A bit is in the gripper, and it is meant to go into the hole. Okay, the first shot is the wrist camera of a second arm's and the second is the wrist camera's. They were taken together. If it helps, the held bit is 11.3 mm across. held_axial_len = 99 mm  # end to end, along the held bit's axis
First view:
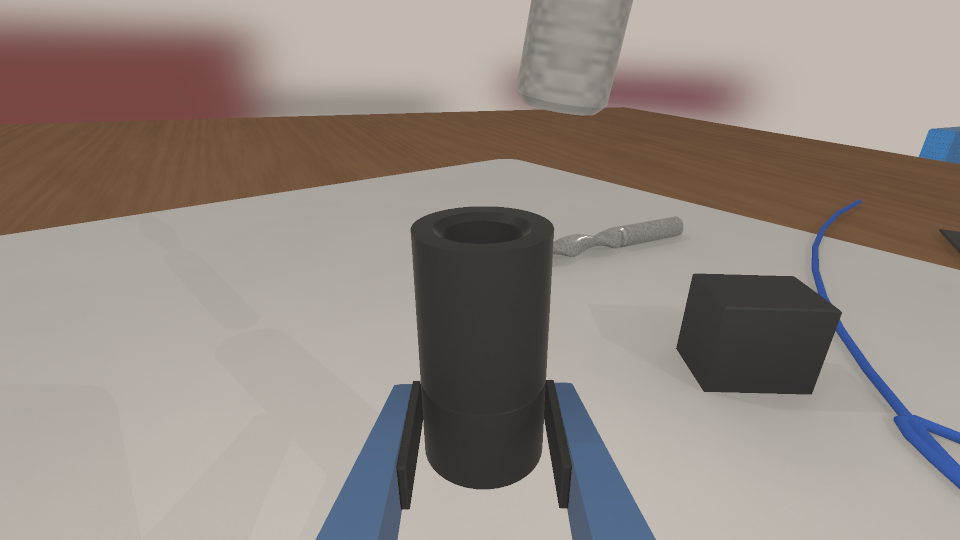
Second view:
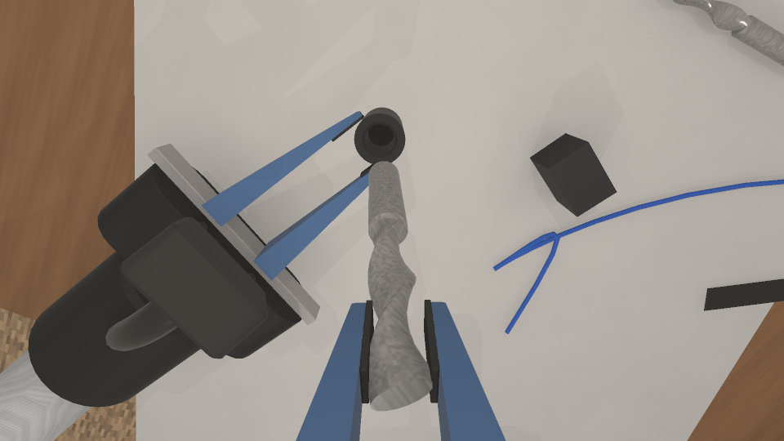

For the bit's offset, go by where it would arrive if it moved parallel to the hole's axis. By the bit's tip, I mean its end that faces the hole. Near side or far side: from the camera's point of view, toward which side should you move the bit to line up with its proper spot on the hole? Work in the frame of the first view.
Far side
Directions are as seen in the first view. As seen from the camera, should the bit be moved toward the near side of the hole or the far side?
far
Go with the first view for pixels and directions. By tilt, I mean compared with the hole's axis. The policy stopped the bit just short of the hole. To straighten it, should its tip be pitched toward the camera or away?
Its tip should be pitched toward the camera.
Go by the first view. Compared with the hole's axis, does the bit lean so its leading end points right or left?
Left
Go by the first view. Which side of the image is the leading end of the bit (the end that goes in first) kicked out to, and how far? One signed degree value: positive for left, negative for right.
9°
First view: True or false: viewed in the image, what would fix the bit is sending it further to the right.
False
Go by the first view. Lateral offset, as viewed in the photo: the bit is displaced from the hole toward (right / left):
Right
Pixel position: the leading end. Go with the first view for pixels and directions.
(559,107)
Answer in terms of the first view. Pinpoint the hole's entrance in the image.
(482,226)
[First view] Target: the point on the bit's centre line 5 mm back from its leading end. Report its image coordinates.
(568,64)
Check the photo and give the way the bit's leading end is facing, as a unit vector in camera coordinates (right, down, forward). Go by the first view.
[-0.14, 0.88, 0.45]
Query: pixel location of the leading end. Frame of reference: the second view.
(383,174)
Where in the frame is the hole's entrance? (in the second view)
(379,139)
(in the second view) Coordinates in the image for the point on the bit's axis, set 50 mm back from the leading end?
(389,241)
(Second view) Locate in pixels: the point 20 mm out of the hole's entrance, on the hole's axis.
(378,147)
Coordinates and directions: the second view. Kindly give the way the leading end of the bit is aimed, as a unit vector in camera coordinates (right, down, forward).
[-0.05, -0.46, 0.88]
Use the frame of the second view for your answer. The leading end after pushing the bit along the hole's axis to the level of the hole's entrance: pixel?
(384,165)
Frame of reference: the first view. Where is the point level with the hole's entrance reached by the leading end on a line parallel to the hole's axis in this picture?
(552,237)
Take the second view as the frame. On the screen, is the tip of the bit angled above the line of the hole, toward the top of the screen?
Yes
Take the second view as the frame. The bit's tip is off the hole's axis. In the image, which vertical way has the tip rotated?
Up
